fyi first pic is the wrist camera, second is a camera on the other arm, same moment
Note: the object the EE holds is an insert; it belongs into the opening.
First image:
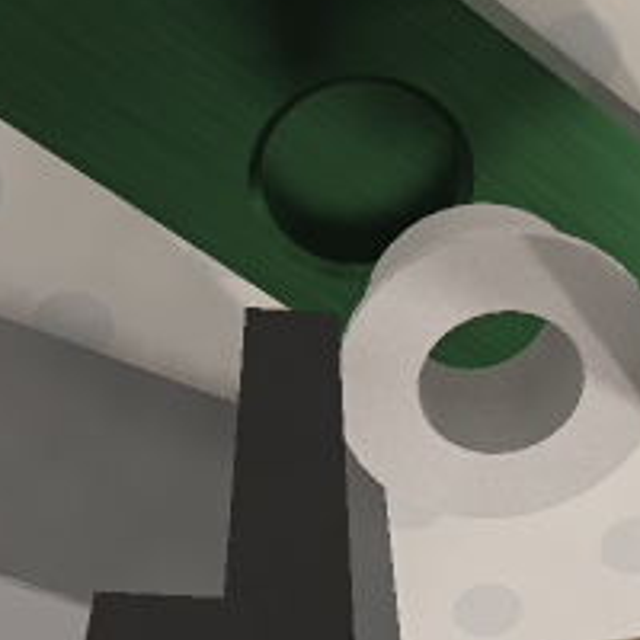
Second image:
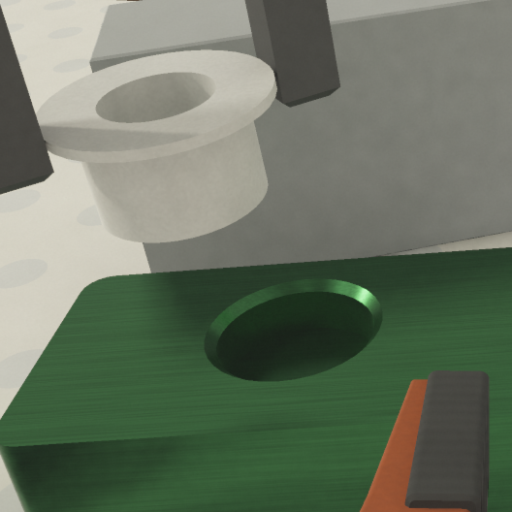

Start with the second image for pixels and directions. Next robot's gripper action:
Swing the insert's tail end 2° further from the camera, pivoting on its leading end. Shift the insert 14.2 mm to the right and 1.9 mm further from the camera. Then slide it straight in.
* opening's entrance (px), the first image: [361, 181]
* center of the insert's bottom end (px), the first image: [475, 304]
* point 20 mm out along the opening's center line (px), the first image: [367, 239]
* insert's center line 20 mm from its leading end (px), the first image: [500, 382]
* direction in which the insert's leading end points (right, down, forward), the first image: [-0.04, -0.43, 0.90]
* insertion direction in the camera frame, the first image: [-0.01, -0.46, 0.89]
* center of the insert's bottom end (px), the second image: [185, 198]
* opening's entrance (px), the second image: [294, 326]
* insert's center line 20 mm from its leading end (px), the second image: [157, 99]
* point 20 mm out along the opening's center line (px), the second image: [275, 242]
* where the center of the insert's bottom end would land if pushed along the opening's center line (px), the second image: [225, 349]
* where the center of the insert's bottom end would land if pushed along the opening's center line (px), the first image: [448, 197]
